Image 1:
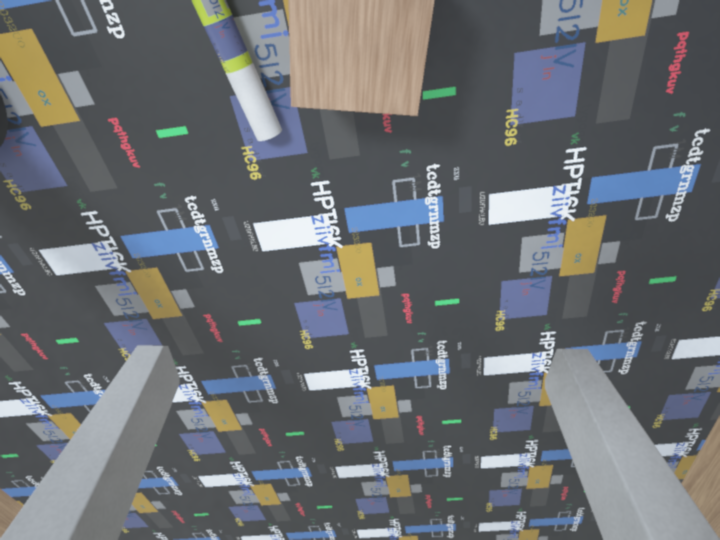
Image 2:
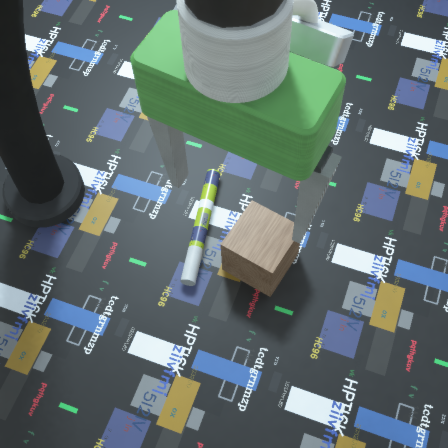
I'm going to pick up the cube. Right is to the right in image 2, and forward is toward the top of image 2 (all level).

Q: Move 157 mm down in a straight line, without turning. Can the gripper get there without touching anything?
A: Yes
